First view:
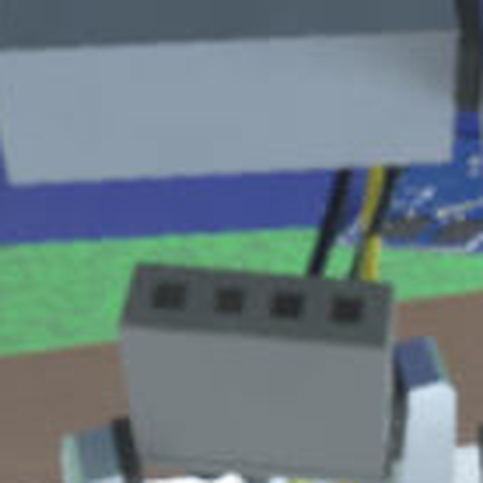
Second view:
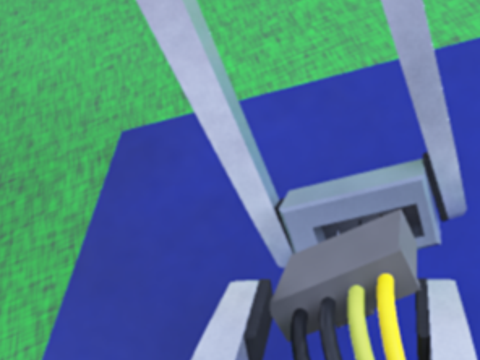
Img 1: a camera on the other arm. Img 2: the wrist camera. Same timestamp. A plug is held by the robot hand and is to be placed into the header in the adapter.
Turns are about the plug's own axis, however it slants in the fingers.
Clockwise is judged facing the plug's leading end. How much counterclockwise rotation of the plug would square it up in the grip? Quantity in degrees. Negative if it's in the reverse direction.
24
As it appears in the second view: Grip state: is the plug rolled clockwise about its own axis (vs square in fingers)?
no
